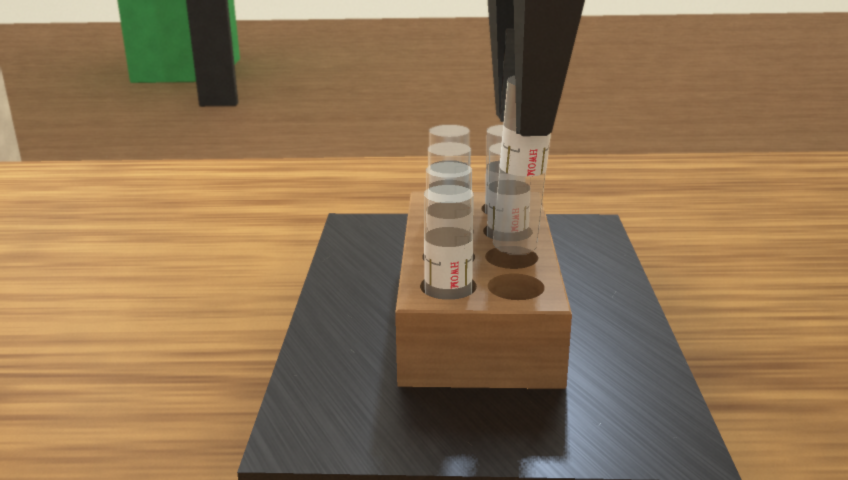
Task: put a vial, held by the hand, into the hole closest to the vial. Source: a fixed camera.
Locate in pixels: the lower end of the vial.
(514, 245)
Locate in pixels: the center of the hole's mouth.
(511, 256)
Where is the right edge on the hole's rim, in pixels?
(538, 258)
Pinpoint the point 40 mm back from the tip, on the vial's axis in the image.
(525, 144)
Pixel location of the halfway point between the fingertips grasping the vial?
(522, 127)
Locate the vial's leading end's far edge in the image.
(515, 236)
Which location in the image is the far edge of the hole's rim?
(512, 245)
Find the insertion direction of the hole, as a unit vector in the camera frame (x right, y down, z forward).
[0.01, 0.91, 0.41]
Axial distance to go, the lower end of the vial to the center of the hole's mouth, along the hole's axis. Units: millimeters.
4 mm
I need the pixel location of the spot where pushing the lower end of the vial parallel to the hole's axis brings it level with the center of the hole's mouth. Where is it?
(514, 256)
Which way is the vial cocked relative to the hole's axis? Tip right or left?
Left
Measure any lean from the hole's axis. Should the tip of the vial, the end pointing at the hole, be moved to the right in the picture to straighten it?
Yes
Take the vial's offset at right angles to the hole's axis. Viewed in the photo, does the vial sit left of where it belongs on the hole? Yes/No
No
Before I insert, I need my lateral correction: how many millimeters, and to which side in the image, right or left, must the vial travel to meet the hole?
1 mm, left
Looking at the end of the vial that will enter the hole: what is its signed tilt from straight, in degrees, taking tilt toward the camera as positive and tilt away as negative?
-2°
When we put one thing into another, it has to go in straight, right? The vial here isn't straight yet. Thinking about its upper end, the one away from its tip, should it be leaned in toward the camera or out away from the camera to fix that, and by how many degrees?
Out away from the camera, 2 degrees.
